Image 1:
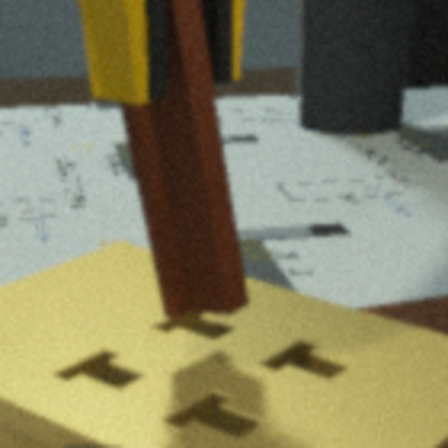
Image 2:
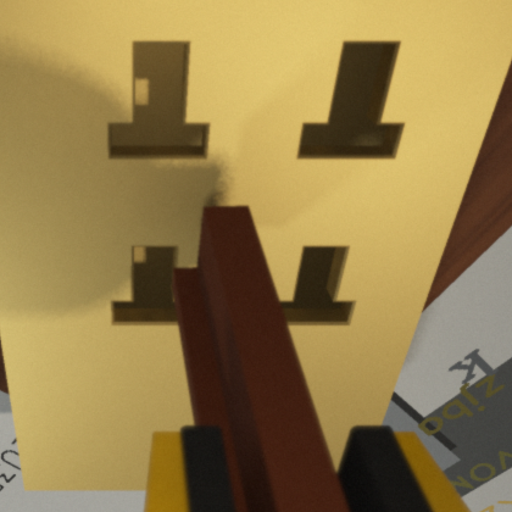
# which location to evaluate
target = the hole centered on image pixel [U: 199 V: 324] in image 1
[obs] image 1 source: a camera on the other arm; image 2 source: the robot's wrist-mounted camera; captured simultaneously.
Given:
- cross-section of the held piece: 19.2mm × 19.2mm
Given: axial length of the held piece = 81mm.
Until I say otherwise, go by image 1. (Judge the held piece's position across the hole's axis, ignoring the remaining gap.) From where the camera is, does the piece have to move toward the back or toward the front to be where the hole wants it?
back

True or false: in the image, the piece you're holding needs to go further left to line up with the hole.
True

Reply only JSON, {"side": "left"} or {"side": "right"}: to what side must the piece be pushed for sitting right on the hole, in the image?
{"side": "left"}

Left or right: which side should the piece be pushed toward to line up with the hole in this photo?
left

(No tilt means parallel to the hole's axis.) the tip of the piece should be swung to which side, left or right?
left

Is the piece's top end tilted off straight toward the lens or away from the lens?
Away from the lens, 4 degrees.

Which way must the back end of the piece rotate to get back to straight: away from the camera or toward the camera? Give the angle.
Toward the camera, 4°
